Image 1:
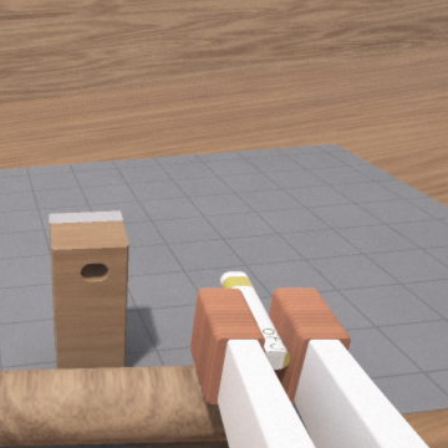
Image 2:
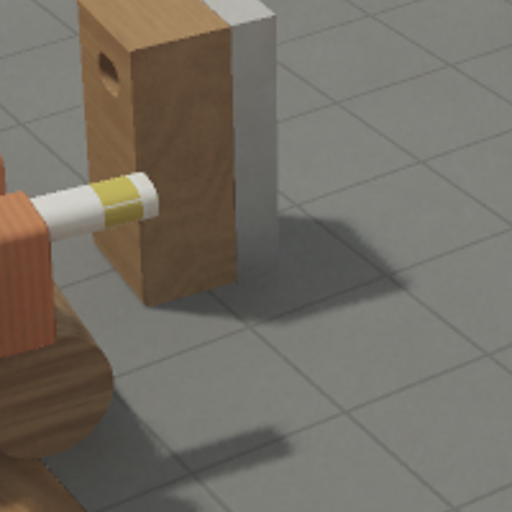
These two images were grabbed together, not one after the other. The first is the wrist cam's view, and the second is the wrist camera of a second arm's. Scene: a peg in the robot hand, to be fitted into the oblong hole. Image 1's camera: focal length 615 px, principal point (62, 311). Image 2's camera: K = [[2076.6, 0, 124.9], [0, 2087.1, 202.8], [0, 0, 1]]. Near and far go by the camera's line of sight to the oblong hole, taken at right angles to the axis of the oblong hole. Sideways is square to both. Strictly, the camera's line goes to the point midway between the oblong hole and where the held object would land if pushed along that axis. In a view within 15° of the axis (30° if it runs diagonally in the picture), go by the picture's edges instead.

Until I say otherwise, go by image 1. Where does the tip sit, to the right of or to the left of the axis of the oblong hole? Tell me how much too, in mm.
34.8 mm right
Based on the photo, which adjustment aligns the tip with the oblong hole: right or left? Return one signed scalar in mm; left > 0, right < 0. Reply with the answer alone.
34.8
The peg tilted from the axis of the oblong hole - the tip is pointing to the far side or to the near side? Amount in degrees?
1° to the far side
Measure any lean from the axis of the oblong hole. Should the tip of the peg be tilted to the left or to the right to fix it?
The tip should be tilted to the left.
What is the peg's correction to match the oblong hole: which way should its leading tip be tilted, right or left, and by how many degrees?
Left, 2 degrees
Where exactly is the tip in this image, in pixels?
(233, 280)
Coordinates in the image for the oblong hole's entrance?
(94, 272)
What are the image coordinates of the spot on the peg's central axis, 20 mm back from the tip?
(253, 320)
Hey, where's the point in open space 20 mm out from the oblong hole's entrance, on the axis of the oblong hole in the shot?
(100, 309)
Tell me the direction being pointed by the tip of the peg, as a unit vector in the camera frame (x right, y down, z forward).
[0.00, -0.53, 0.85]
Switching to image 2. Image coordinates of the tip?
(148, 194)
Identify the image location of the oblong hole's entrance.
(108, 74)
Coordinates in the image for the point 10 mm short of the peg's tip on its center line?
(79, 211)
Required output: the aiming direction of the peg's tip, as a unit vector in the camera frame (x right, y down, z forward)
[0.93, -0.23, 0.29]
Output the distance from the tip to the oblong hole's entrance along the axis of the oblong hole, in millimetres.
9.7
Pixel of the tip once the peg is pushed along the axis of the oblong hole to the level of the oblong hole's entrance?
(212, 176)
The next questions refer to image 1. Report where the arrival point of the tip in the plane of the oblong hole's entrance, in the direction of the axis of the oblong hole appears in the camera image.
(224, 263)
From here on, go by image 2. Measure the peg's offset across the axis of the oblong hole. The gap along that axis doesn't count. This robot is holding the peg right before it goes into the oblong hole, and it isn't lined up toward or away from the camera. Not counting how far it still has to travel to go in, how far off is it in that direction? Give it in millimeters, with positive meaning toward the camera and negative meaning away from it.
+32.0 mm
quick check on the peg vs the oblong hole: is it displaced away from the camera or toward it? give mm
toward the camera, 32.0 mm
